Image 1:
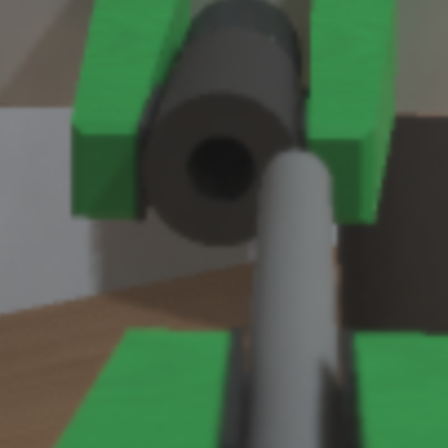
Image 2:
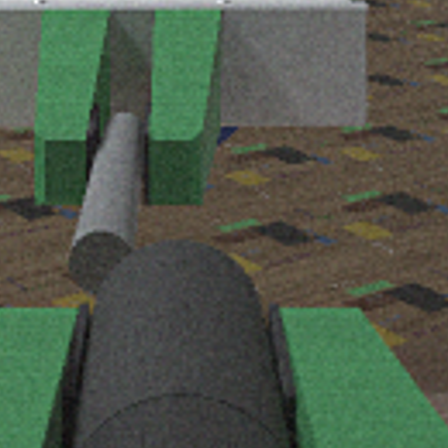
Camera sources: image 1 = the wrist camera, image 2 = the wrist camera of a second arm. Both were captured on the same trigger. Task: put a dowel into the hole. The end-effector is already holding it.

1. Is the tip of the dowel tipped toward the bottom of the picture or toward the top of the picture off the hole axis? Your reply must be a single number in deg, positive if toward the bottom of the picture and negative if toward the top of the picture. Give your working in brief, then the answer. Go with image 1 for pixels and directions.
Tip at (295, 185)
50 mm back along its center line: (290, 399)
If it were straight, that would be at (292, 372)
The difference has a component of 27.4 px toward the bottom of the picture
At about 14.75 px/mm, that's 27.4 / 14.75 = 1.9 mm
Its back end leans asin(1.9 / 50) = 2° that way, so its tip points toward the top of the picture
=> -2
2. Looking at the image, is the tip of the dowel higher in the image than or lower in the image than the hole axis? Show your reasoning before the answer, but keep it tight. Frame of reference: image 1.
Tip at (295, 185), hole at (220, 169)
Gap along the axis ≈ 12.5 mm
Pushed straight in, it lands at (296, 153)
Its miss has a component of 16.6 px toward the top of the picture
Scale that way ≈ 10.15 px/mm
Offset = 16.6 / 10.15 = 1.6 mm
=> Higher
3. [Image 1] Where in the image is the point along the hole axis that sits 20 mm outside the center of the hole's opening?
(211, 224)
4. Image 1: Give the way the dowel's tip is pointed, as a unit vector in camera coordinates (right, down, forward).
[-0.01, -0.15, 0.99]
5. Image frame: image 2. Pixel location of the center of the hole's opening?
(177, 322)
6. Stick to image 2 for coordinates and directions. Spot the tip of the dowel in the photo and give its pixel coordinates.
(101, 262)
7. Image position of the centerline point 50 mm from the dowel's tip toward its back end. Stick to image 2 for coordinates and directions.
(118, 165)
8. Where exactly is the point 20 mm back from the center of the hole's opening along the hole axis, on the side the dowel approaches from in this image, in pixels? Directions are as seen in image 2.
(176, 258)
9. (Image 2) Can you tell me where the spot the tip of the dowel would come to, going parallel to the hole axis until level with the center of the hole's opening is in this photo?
(95, 302)
